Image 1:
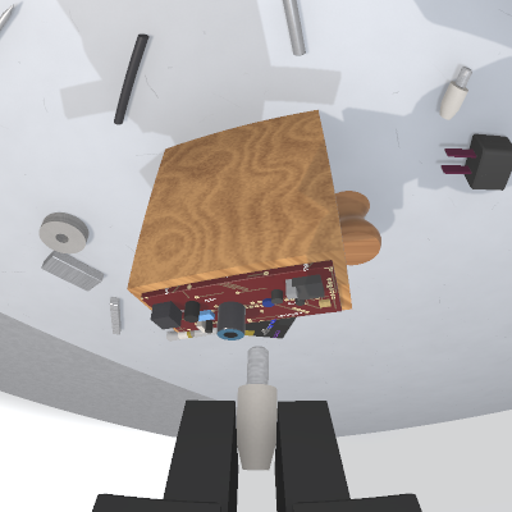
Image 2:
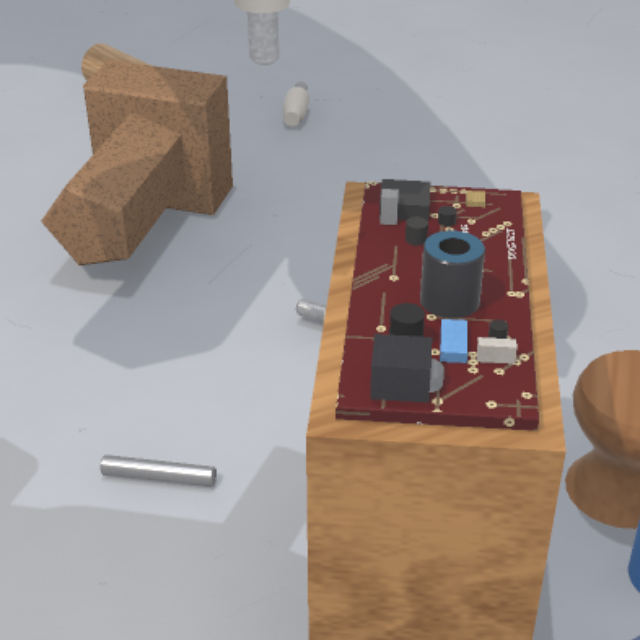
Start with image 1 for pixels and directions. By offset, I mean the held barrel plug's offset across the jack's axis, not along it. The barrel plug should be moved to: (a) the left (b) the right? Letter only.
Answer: a

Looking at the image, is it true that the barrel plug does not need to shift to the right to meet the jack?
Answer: Yes

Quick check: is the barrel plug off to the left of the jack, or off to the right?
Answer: It's off to the right.

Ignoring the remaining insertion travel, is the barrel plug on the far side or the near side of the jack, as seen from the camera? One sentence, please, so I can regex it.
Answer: It is on the near side.

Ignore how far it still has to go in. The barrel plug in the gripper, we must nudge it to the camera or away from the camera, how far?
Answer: Away from the camera, 43 mm.

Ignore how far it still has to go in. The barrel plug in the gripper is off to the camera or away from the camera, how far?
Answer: To the camera, 43 mm.
